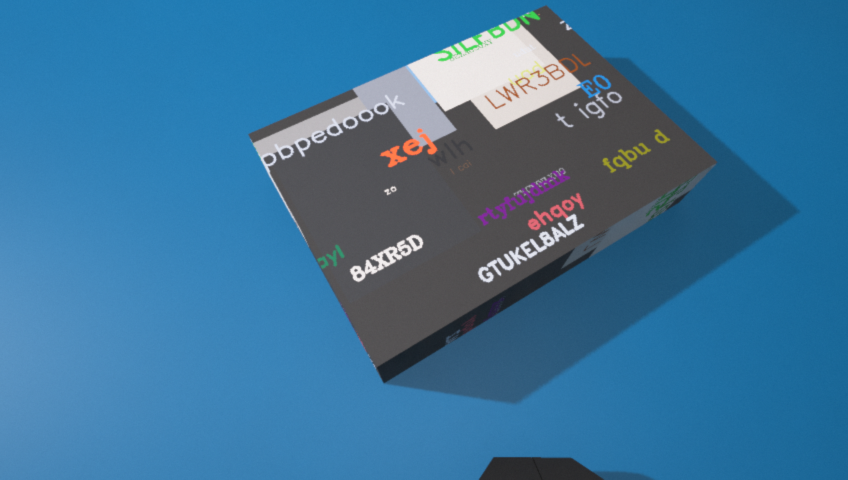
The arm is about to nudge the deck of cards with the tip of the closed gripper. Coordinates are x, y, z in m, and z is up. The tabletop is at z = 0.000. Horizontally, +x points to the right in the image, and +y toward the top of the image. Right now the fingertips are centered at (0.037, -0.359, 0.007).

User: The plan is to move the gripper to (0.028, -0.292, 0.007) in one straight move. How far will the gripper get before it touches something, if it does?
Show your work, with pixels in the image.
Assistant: Path of the gripper's tip: (530, 465) to (467, 170)
Height above the table: 0.007 m to 0.007 m
After 0.026 m, a finger hits the deck of cards at (468, 319).
Answer: About 0.026 m

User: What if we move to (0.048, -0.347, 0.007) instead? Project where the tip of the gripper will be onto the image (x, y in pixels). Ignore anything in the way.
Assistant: (581, 399)
